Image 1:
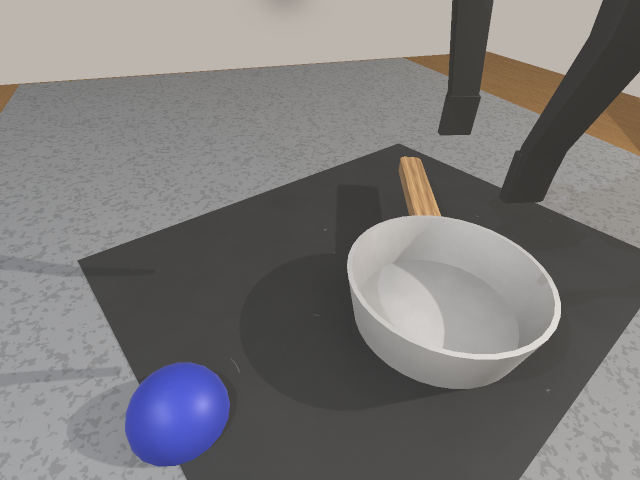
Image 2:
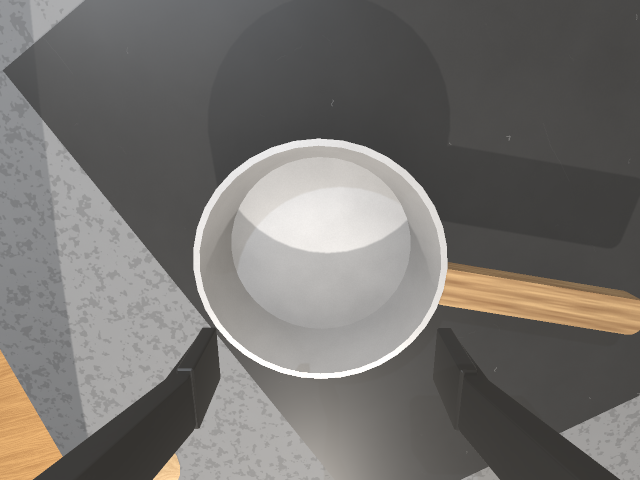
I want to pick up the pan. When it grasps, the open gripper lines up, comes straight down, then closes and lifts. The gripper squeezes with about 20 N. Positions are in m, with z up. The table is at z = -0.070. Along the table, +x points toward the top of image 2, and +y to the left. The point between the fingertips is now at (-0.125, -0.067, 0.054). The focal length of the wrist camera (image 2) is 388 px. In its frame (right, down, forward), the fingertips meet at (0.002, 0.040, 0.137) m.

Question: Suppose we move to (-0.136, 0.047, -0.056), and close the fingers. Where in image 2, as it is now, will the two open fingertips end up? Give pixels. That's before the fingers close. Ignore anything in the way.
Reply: (88, 269) and (206, 269)

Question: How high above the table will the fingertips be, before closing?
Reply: 0.014 m

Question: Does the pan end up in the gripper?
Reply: No.
